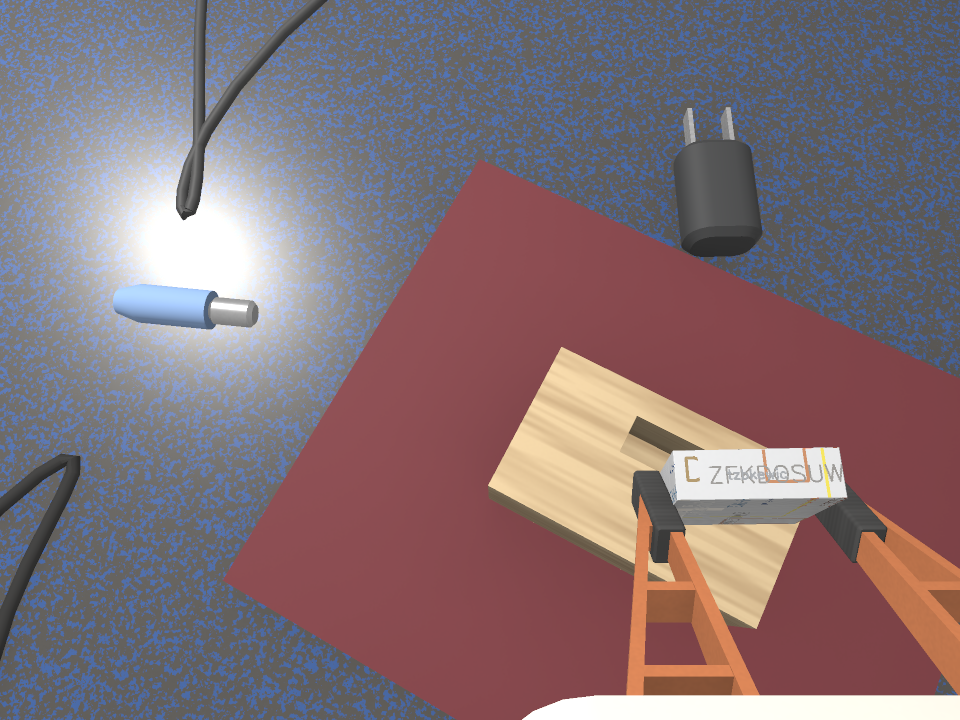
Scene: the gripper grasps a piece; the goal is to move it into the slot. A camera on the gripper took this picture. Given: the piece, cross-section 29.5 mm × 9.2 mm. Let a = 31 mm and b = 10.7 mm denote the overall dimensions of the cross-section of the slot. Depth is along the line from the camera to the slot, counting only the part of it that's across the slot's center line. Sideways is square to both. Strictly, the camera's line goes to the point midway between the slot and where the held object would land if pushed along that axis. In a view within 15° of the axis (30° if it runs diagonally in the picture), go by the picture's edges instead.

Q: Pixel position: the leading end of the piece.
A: (723, 503)
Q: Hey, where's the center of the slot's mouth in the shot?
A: (683, 461)
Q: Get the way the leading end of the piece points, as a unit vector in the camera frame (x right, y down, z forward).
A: [0.11, 0.35, 0.93]
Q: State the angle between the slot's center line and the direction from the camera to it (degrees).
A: 17°
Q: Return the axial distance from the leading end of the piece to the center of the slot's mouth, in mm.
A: 23 mm
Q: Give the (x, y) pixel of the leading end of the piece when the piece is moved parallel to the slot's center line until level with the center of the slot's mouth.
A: (696, 514)
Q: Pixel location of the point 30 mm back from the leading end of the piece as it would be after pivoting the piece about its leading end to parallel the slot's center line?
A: (770, 484)
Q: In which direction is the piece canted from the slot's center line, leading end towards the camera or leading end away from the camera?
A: away
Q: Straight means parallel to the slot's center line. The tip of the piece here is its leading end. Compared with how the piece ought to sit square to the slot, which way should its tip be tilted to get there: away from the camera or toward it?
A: Toward it
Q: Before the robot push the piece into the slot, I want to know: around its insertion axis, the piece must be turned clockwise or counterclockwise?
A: Clockwise
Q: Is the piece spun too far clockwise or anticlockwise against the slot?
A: anticlockwise
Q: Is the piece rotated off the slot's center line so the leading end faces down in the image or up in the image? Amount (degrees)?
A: down, 5°
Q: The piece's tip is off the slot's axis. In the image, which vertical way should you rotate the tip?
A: Up
